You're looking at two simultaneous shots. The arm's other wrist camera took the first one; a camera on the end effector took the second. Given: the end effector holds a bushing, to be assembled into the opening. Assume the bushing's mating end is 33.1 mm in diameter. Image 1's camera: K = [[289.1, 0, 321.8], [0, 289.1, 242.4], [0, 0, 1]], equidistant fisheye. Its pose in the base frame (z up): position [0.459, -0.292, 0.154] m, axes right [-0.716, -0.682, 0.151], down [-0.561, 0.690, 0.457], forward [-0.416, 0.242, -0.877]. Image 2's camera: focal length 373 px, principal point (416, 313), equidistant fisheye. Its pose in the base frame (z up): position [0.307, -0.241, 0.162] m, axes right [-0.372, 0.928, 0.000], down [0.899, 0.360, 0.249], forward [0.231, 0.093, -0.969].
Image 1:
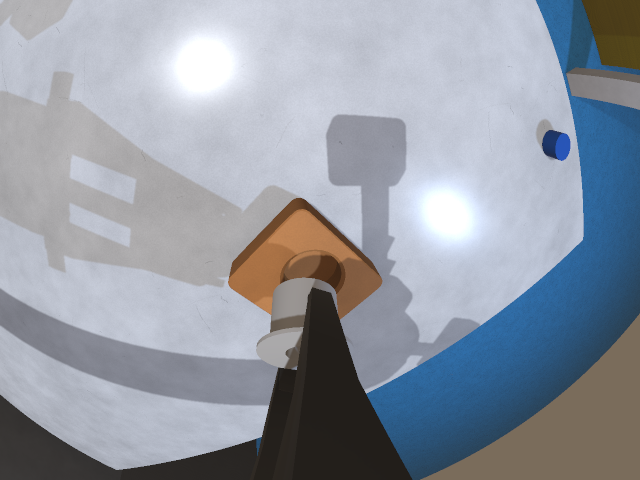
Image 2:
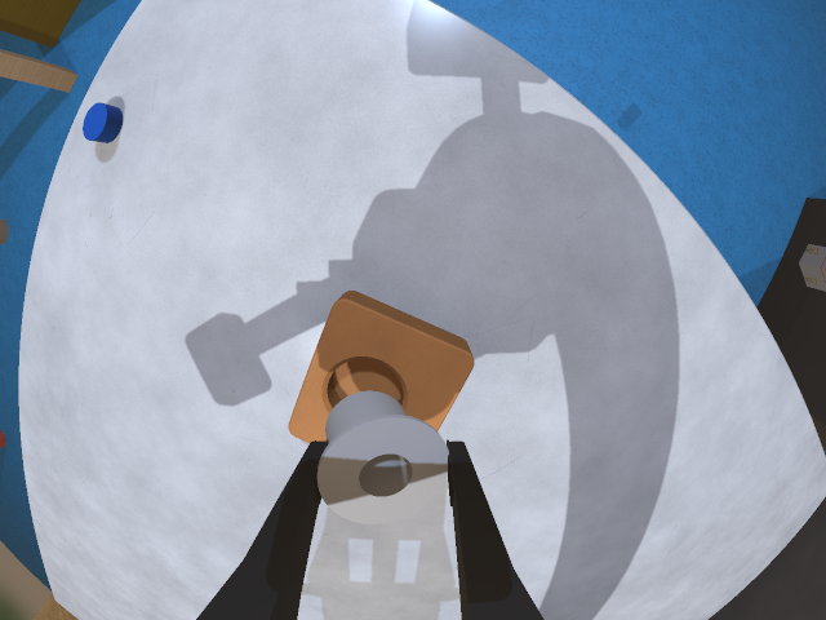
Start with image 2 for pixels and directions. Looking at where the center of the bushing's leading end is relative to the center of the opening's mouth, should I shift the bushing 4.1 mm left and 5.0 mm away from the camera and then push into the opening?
No. That move goes the wrong way. Swing the bushing's back end 17° left and 5° away from the camera, pivoting on its leading end. Shift the bushing 4.1 mm left and 5.0 mm towards the camera. Then guide it straight in.
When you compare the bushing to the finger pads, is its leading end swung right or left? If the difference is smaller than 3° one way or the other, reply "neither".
left
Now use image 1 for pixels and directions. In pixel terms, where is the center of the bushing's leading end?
(304, 297)
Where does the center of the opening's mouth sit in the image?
(313, 278)
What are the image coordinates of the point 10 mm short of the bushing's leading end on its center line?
(304, 313)
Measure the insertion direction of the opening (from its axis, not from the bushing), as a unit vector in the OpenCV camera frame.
[-0.15, -0.46, 0.88]
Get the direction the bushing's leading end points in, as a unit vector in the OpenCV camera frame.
[-0.04, -0.70, 0.71]
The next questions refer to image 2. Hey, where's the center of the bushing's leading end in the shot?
(366, 428)
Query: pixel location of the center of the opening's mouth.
(364, 396)
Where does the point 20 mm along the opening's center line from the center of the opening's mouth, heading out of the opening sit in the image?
(357, 420)
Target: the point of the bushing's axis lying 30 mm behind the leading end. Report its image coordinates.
(384, 472)
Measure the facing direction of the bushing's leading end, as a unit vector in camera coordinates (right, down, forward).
[-0.31, -0.23, 0.92]
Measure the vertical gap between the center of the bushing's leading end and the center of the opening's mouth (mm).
16.0 mm
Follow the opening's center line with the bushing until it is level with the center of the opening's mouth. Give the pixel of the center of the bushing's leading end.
(371, 408)
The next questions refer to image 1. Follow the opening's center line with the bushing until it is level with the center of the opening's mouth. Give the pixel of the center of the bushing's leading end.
(301, 280)
